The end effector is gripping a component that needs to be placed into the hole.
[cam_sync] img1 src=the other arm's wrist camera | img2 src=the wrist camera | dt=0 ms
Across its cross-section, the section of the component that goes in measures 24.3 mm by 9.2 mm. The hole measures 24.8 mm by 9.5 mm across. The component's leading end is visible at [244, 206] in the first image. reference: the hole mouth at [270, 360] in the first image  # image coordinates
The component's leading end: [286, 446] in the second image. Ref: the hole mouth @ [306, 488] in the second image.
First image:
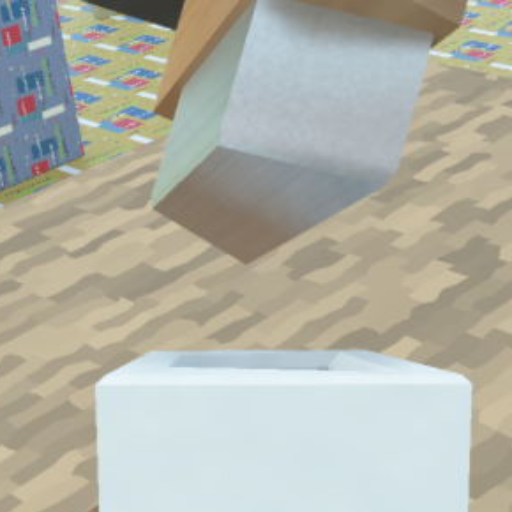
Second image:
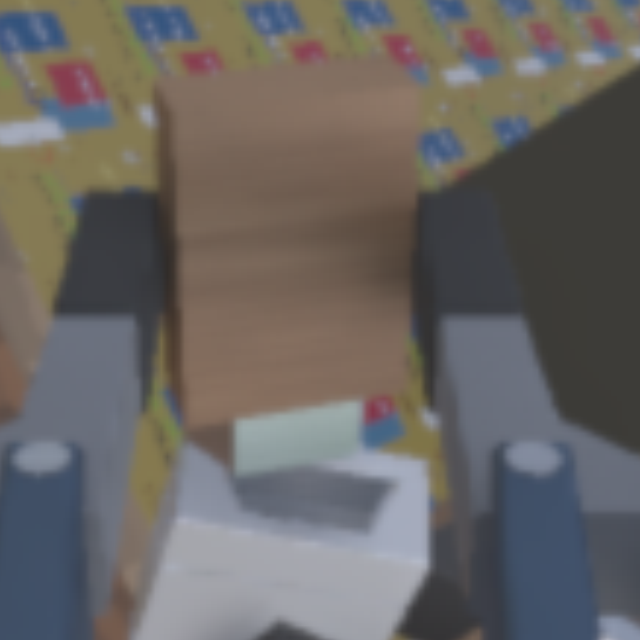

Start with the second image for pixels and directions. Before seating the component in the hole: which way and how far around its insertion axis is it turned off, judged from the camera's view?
counterclockwise 17°
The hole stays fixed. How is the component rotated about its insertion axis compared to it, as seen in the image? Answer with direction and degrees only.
counterclockwise 17 degrees
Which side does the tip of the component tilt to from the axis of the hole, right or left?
Right
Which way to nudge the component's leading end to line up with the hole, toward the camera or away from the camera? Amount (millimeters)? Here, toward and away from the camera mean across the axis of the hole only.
Away, 2.7 mm
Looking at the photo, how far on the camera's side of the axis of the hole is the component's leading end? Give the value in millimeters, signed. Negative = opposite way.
2.7
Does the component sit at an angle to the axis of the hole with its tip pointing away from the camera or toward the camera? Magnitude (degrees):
Toward, 13°
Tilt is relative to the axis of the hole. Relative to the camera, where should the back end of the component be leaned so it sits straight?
Toward the camera
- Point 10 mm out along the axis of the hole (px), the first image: [269, 190]
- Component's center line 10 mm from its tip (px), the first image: [285, 61]
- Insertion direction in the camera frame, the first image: [0.00, 0.98, 0.18]
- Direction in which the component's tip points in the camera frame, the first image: [-0.26, 0.96, -0.08]
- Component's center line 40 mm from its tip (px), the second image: [285, 160]
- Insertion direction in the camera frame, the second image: [-0.23, 0.68, 0.69]
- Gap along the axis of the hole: 9.5 mm
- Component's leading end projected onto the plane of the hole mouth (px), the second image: [269, 490]
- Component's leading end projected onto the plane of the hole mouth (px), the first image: [245, 356]
